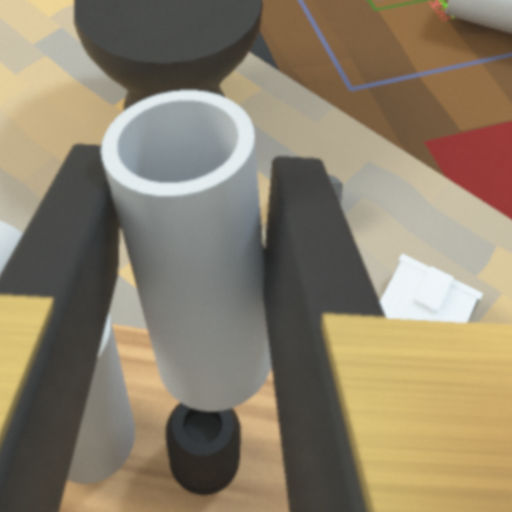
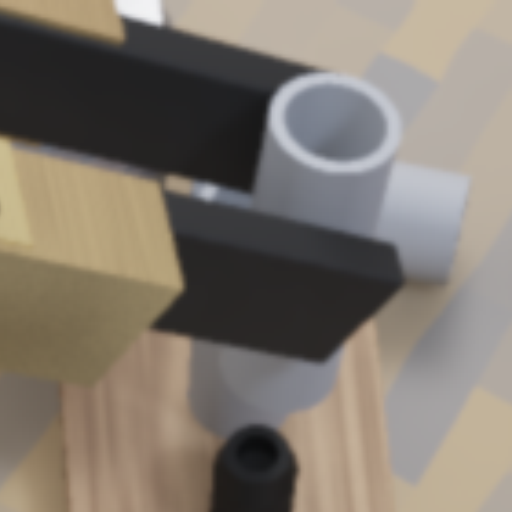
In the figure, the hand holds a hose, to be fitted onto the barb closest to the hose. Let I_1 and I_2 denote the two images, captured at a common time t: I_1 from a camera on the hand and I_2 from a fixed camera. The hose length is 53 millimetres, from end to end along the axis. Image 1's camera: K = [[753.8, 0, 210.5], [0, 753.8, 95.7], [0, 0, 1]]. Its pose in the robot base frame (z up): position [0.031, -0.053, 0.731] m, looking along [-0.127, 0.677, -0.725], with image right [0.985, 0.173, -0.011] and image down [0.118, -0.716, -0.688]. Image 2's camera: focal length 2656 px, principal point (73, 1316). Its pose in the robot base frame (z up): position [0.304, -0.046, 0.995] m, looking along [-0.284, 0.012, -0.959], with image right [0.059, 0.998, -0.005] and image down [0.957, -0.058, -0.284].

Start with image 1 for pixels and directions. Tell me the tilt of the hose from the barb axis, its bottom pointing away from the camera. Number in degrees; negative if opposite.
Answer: -7

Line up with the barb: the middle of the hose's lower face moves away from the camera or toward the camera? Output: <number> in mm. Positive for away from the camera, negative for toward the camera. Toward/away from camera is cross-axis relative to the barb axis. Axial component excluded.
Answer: -1.1

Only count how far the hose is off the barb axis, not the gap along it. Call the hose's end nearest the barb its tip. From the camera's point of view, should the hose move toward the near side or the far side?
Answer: Toward the near side.

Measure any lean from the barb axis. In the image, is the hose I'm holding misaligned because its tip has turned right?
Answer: Yes

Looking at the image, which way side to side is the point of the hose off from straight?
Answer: Right
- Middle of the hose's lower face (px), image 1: (215, 356)
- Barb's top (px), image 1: (202, 423)
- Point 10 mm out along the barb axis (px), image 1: (201, 404)
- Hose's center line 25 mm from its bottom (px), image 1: (199, 268)
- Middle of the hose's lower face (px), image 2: (278, 367)
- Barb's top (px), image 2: (257, 453)
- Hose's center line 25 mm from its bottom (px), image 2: (304, 258)
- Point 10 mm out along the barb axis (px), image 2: (260, 420)
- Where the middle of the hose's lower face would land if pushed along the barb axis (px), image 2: (267, 464)
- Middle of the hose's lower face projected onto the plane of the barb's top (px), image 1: (215, 417)

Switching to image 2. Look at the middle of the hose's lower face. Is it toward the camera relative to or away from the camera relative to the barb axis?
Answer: Toward
